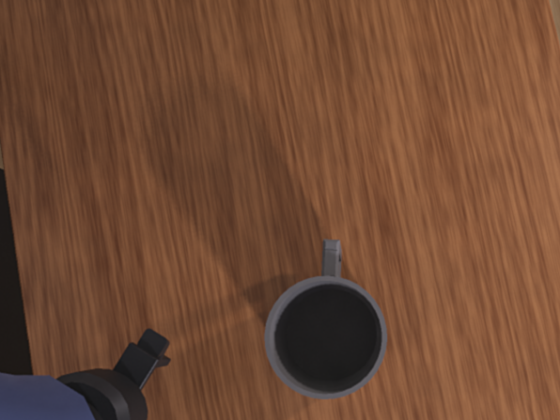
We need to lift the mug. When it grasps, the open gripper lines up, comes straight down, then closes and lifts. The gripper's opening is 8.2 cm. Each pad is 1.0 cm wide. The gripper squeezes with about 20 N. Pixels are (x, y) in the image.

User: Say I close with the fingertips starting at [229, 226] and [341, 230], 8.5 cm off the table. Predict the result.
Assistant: The fingers miss it, and close on air.
